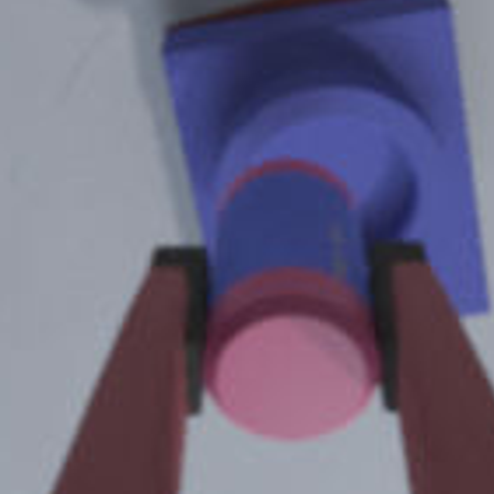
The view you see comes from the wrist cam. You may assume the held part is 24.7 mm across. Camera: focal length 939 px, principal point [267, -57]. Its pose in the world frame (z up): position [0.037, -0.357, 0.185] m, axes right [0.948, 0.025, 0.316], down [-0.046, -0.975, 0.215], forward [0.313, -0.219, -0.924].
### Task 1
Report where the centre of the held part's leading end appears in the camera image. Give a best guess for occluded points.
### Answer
[287, 214]
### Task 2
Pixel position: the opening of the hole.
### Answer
[333, 195]
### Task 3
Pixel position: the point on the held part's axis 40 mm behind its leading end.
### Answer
[291, 377]
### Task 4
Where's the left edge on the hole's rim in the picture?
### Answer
[251, 200]
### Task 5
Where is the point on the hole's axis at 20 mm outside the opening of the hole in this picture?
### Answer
[340, 256]
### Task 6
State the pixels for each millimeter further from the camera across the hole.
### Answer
4.5
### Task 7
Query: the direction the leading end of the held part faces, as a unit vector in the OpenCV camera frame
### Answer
[0.00, -0.28, 0.96]
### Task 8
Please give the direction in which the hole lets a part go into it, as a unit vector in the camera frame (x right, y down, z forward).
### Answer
[0.00, -0.28, 0.96]
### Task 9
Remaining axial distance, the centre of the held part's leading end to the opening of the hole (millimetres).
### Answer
15.5 mm
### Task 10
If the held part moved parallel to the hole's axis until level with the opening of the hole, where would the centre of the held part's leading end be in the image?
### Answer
[286, 169]
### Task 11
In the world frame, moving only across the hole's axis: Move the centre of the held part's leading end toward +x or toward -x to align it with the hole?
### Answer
+x
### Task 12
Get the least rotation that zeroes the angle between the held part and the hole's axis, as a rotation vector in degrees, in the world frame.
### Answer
[0, 0, 0]
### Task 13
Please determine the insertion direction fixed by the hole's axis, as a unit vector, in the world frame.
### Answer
[0.32, 0.07, -0.95]
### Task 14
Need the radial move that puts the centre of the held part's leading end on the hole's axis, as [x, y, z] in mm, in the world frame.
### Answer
[9.0, -5.3, 2.7]
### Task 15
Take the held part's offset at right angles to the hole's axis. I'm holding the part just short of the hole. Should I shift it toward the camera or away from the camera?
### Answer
I should shift it away from the camera.
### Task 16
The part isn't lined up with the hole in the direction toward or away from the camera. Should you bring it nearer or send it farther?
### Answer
Farther
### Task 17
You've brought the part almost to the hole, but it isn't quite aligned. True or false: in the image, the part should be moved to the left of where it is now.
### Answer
False
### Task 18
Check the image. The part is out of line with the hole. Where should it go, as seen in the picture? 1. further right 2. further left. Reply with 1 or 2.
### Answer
1
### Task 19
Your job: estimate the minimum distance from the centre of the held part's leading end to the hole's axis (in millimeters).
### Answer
10.8 mm
